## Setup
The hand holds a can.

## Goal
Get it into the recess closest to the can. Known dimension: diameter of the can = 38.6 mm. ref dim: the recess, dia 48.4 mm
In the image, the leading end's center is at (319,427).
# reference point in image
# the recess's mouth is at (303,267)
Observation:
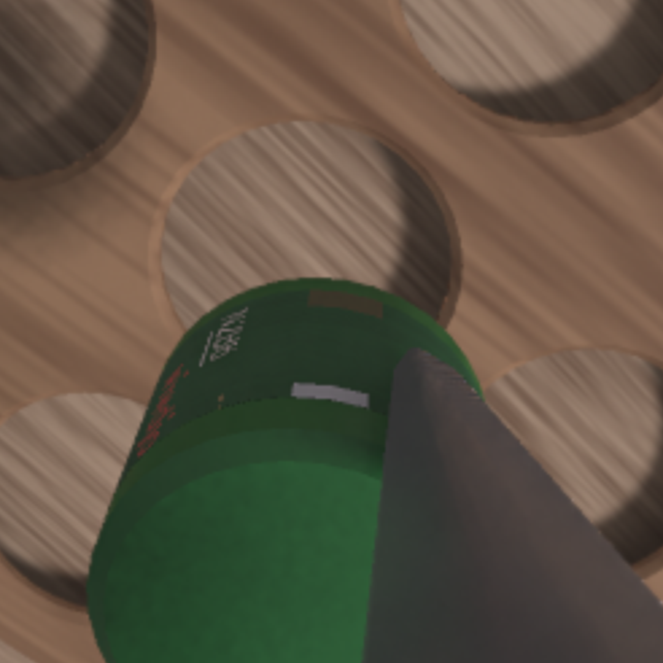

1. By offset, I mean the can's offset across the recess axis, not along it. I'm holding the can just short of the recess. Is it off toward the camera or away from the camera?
It's off toward the camera.

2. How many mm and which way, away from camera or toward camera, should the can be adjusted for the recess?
6 mm away from the camera.

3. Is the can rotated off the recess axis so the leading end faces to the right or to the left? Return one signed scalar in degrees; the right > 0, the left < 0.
0

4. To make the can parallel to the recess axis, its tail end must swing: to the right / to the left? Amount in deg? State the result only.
0°
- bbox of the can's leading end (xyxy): [171, 288, 469, 553]
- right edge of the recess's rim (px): (449,291)
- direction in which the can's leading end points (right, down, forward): [0.02, -0.42, 0.91]
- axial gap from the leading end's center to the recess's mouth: 65 mm
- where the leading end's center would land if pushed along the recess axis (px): (343,240)
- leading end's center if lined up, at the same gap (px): (265,463)
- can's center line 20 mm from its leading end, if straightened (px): (308,519)
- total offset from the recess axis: 8 mm
